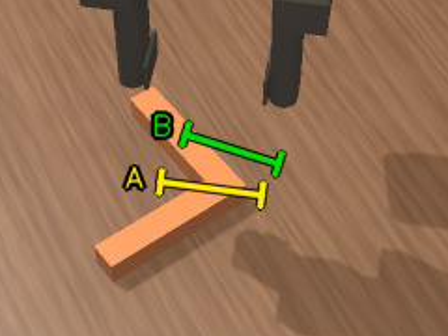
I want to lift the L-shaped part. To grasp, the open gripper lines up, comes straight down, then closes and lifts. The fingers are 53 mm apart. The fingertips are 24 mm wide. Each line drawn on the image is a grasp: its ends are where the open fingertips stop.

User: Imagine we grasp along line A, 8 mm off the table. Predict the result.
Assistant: It's held firmly, and lifts cleanly.
